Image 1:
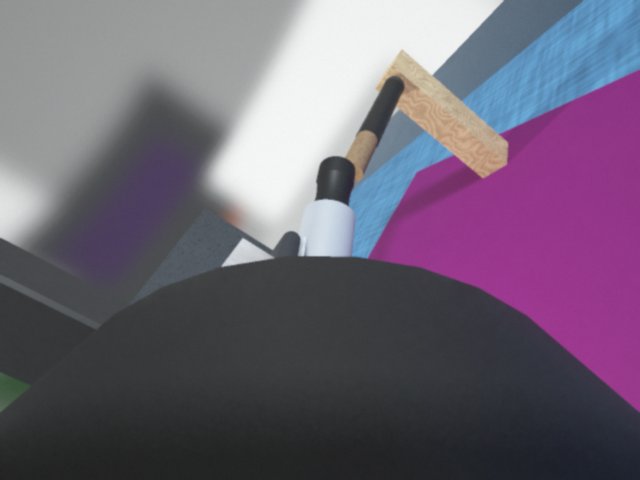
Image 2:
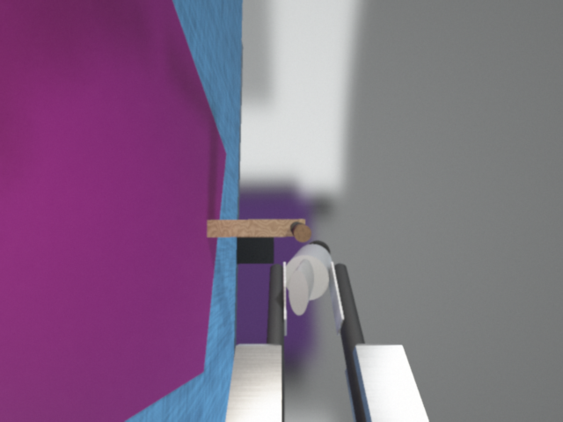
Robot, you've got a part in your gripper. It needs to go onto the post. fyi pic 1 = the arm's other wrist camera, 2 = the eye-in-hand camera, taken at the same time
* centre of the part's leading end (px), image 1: (337, 170)
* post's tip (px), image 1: (351, 172)
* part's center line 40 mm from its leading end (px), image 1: (326, 234)
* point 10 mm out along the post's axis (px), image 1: (345, 183)
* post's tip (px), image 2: (302, 233)
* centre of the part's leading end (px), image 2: (317, 252)
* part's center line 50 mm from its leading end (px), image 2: (309, 270)
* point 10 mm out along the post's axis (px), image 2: (303, 234)
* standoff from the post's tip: 19 mm
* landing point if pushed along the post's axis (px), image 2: (314, 249)
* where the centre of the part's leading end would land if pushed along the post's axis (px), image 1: (349, 147)
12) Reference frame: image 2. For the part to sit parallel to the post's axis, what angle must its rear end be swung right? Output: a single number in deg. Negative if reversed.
13
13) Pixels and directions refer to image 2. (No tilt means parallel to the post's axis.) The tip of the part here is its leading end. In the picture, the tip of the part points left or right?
right
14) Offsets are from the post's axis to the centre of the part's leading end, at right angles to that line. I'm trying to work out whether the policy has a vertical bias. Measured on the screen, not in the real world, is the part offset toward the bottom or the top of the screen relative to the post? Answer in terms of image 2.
Bottom
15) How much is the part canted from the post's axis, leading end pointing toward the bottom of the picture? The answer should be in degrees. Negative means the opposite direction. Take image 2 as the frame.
-4
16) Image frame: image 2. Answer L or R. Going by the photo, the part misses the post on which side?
R
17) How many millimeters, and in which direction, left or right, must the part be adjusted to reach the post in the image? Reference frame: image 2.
10 mm, left
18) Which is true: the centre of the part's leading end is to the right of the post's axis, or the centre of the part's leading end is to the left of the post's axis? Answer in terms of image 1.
left
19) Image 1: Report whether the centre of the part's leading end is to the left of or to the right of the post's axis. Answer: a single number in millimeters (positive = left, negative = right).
7
